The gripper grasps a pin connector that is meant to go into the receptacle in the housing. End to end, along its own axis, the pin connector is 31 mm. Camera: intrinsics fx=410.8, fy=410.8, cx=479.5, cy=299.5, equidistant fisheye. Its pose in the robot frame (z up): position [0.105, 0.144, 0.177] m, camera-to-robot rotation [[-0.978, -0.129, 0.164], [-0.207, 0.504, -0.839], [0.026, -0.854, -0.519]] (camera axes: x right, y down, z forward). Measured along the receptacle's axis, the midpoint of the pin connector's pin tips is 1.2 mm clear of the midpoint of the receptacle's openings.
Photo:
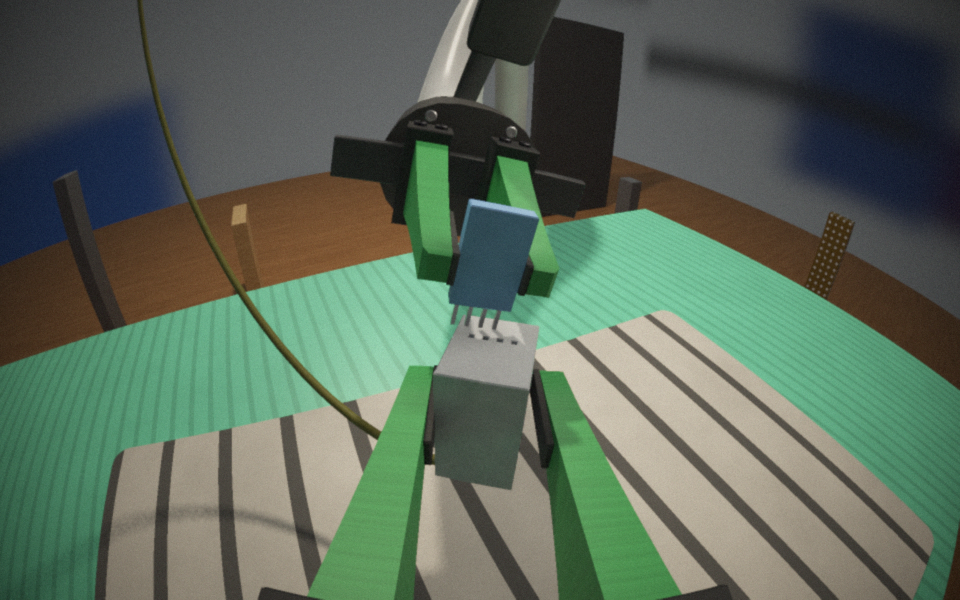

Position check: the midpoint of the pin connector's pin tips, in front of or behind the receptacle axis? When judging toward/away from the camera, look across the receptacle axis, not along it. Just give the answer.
behind
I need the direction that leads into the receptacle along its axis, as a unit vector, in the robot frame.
[0.01, 0.07, -1.00]
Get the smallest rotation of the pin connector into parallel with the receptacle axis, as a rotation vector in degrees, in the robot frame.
[1, 10, 1]
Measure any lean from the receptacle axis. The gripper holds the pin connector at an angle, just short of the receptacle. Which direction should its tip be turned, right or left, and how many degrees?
Right, 9.9 degrees
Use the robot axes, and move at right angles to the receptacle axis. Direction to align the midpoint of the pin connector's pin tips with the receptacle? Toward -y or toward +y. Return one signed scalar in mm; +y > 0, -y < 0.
2.8
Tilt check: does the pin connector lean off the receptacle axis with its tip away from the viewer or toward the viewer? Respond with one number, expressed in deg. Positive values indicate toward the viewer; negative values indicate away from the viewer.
-2.4
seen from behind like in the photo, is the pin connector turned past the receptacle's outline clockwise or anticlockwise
anticlockwise
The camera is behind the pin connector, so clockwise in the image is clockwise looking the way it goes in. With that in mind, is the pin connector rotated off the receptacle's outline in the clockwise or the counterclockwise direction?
It's rotated off in the counterclockwise direction.
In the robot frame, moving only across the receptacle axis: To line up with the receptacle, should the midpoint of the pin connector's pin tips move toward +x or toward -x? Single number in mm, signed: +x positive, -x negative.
-5.5
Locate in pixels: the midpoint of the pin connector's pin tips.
(473, 325)
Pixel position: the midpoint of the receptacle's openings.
(492, 339)
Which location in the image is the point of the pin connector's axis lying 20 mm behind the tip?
(492, 253)
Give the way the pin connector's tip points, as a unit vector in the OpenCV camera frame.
[-0.22, 0.84, 0.49]
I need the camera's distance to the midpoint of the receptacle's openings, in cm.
9.9 cm
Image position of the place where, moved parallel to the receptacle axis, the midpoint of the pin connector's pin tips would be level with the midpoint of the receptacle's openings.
(472, 329)
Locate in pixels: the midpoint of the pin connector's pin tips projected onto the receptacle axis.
(492, 335)
